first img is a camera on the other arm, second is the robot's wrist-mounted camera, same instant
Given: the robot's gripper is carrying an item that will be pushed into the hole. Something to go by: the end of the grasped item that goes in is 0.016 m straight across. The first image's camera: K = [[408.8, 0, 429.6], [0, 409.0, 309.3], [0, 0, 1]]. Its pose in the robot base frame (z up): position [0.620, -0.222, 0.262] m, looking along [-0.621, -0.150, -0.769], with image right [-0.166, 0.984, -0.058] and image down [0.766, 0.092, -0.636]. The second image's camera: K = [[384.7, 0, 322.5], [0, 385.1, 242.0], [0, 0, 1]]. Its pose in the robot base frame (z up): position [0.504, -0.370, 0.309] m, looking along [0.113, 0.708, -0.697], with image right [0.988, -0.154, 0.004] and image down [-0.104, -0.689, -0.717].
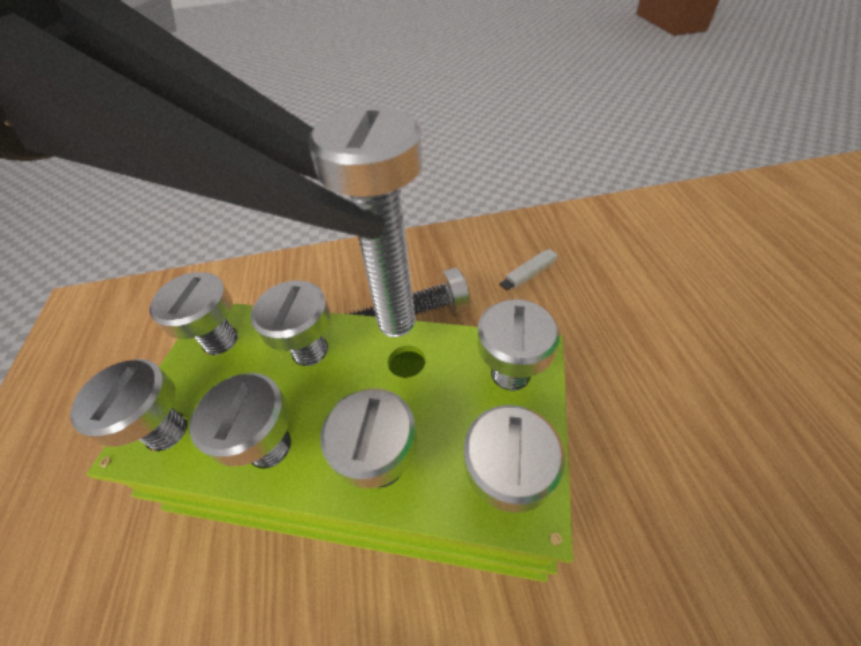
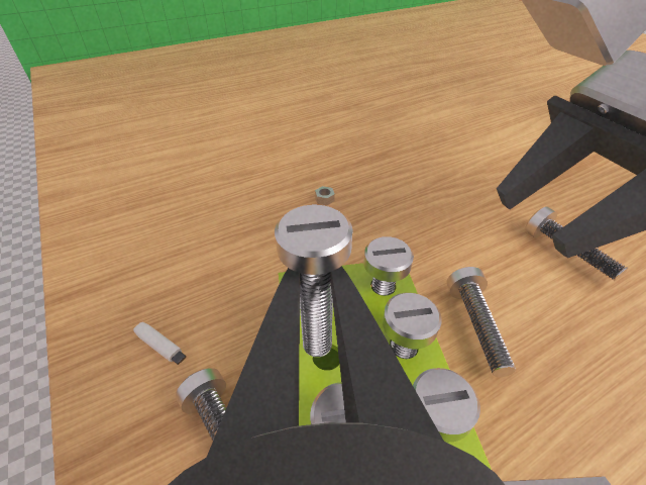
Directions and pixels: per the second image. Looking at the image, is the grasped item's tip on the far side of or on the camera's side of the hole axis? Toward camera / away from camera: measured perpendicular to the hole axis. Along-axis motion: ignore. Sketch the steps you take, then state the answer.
The second image: tip at (317, 344), hole at (327, 356)
The first image: tip at (396, 323), hole at (406, 361)
Let g be the gap along the axis, d the offset away from the second image's camera, and s the offset to the right in the second image
s ≈ -5.3 mm
In the second image it looks 5.9 mm out along the axis: 0.49 g + 0.87 d + 0.02 s = 5.9
In the first image it looks 16.6 mm out along the axis: 0.55 g - 0.42 d - 0.73 s = 16.6
Solving: g = 19.9 mm, d = -4.3 mm
Answer: Camera's side
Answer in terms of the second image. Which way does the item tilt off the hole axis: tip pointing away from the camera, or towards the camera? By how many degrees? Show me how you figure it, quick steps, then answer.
If it were straight, the item would be seen about 31° from end-on
It's seen about 32° from end-on
Its top leans 32 - 31 = 1° away from the camera, so its tip points towards the camera
Answer: Towards, 1°
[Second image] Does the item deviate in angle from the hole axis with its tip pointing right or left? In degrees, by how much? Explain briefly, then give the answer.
Tip at (317, 344)
50 mm back along its center line: (315, 284)
If it were straight, that would be at (316, 285)
The difference has a component of 1.4 px left
At about 2.24 px/mm, that's 1.4 / 2.24 = 0.6 mm
Its top leans asin(0.6 / 50) = 1° that way, so its tip points right
Answer: Right, 1°
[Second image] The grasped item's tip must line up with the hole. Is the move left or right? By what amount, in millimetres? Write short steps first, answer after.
Tip at (317, 344), hole at (327, 356)
Gap along the axis ≈ 19.9 mm
Pushed straight in, it lands at (317, 363)
Its miss has a component of 9.3 px left
Scale that way ≈ 1.73 px/mm
Offset = 9.3 / 1.73 = 5.4 mm
Answer: Right, 5.4 mm
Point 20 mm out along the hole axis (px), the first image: (401, 335)
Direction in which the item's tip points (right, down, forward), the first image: [0.04, 0.64, 0.76]
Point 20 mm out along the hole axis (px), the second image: (327, 337)
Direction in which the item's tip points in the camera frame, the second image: [0.01, 0.73, 0.69]
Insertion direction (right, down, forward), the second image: [0.00, 0.72, 0.70]
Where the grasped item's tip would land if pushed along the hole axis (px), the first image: (401, 349)
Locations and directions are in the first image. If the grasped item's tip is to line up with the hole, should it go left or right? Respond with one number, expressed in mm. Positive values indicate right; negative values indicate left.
+1.1
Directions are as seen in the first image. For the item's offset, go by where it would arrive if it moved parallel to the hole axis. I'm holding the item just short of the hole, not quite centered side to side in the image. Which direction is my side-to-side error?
Leftward.
